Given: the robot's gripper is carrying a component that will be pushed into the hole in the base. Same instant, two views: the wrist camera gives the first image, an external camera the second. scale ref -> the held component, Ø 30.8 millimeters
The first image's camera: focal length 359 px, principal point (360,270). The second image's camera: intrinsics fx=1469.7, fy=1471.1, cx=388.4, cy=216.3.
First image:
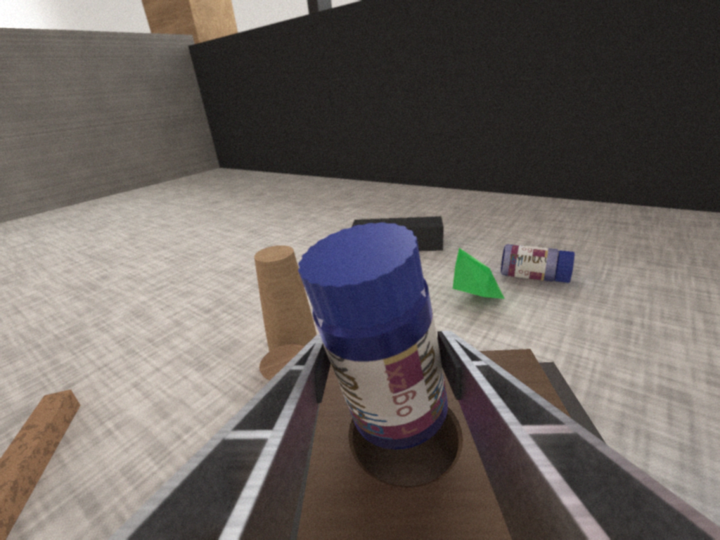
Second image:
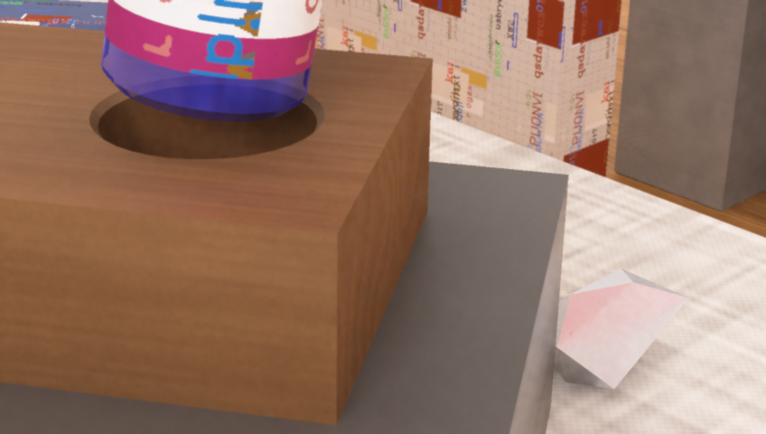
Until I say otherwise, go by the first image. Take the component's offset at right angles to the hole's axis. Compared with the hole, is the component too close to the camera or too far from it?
Too far
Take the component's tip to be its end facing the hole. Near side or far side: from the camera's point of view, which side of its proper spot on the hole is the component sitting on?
Far side
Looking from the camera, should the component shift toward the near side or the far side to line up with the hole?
Near side
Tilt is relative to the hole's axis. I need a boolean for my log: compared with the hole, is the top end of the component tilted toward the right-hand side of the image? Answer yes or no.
no
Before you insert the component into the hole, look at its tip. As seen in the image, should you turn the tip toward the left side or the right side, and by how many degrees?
The left side, 8.3 degrees
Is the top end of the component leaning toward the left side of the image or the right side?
Left side
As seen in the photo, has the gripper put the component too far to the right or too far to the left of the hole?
It has put it too far to the left.
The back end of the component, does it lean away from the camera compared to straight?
No
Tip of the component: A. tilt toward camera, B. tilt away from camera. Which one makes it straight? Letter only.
A
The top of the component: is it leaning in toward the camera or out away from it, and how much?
In toward the camera, 4.7 degrees
